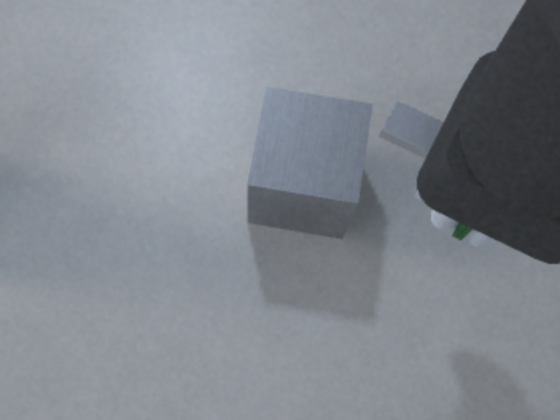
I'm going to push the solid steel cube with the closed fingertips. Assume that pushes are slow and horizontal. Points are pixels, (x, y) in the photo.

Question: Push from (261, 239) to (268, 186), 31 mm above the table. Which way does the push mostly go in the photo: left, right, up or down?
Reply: up

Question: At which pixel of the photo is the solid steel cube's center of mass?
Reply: (306, 166)

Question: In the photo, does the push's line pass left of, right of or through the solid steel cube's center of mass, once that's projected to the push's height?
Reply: Left of it

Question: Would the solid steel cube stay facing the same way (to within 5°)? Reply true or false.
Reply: false
